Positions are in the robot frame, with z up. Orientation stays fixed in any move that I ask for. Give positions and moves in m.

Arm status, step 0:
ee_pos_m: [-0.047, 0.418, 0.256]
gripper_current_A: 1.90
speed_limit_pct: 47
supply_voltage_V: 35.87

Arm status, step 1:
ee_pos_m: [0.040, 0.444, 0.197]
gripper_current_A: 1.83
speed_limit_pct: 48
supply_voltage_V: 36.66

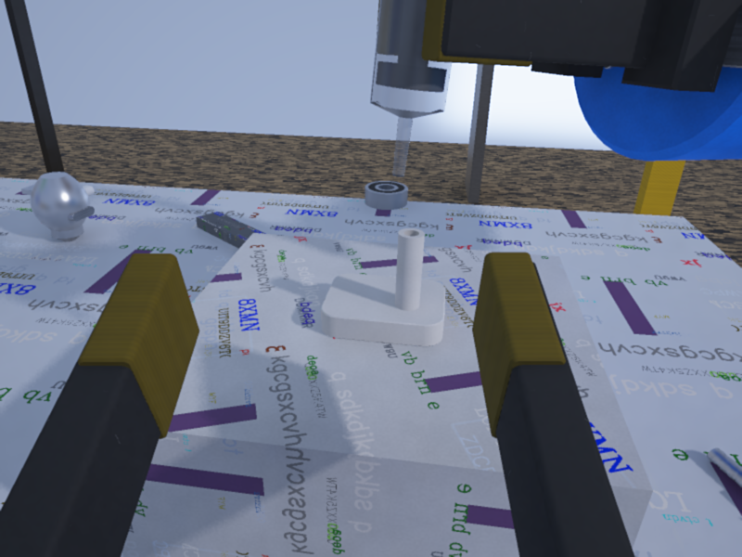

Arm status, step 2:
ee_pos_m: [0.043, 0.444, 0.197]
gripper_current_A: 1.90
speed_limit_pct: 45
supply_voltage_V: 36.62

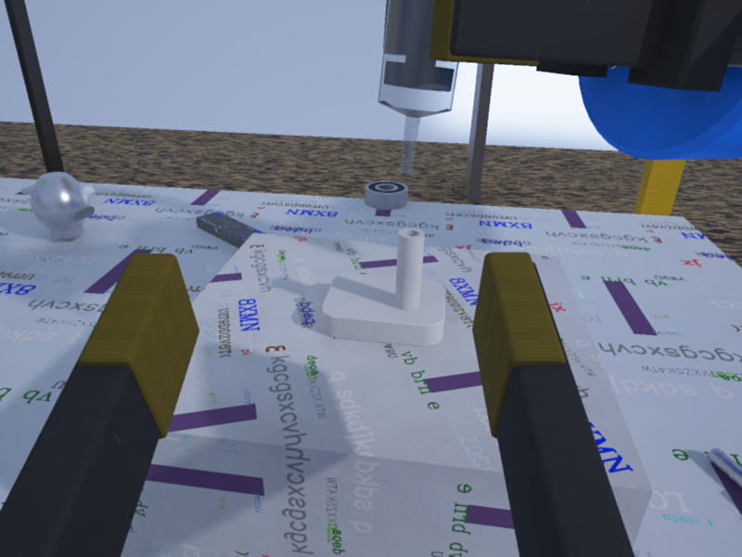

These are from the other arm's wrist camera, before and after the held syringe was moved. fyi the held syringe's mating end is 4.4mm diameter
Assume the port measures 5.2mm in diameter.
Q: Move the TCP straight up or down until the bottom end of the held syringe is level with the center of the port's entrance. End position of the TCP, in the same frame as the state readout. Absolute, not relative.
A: [0.043, 0.444, 0.177]

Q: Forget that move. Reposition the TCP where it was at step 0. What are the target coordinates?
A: [-0.047, 0.418, 0.256]

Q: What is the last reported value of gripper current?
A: 1.90 A

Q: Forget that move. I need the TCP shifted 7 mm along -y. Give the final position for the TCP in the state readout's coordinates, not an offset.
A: [0.043, 0.437, 0.197]
